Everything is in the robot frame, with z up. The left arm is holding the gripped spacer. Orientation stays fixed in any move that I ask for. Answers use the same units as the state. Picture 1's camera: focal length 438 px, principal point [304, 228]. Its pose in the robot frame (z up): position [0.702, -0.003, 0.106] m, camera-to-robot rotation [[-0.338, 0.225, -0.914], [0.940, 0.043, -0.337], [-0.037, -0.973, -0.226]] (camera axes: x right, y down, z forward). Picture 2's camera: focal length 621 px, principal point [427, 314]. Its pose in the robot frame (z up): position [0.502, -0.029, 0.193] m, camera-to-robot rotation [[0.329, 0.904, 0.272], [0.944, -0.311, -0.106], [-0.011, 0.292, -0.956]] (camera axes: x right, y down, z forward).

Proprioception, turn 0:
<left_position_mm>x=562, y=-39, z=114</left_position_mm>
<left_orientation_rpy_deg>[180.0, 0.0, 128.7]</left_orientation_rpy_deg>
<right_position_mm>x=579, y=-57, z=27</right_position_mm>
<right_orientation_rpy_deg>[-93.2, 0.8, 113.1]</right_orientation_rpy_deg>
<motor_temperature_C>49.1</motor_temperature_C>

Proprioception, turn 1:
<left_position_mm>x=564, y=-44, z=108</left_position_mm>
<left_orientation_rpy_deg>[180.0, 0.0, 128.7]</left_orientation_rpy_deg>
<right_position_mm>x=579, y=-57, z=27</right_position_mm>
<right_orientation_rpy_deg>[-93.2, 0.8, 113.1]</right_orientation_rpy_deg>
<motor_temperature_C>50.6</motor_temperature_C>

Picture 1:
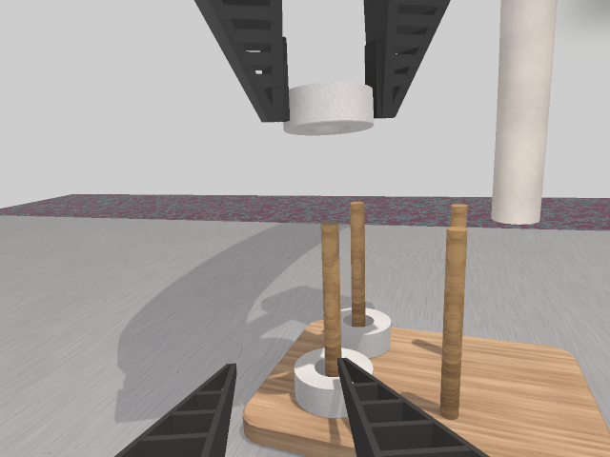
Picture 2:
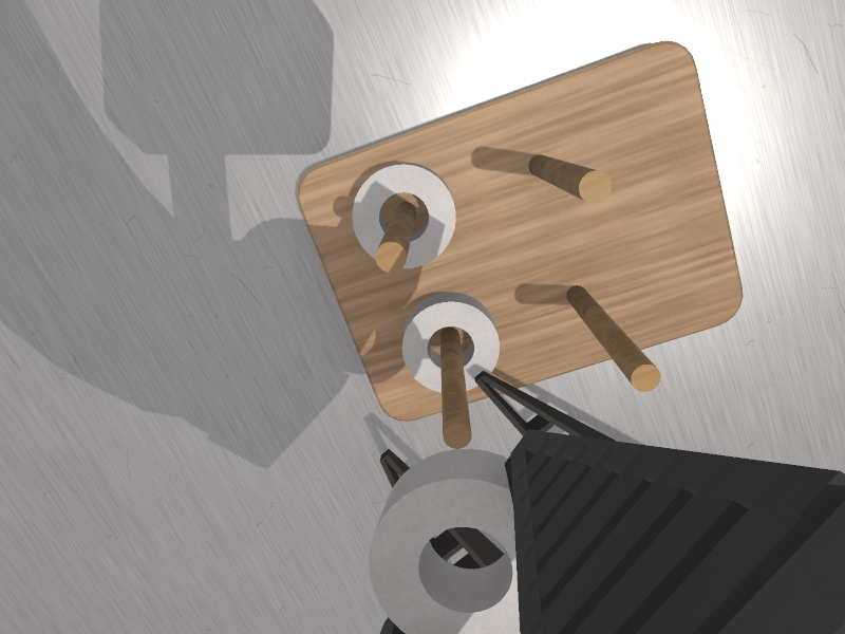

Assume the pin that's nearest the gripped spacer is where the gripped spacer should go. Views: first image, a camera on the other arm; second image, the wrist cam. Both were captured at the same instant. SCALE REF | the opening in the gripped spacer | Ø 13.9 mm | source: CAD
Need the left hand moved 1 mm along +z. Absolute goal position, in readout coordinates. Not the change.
x=564, y=-44, z=109
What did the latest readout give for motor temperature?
50.6 C
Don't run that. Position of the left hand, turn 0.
x=562, y=-39, z=114
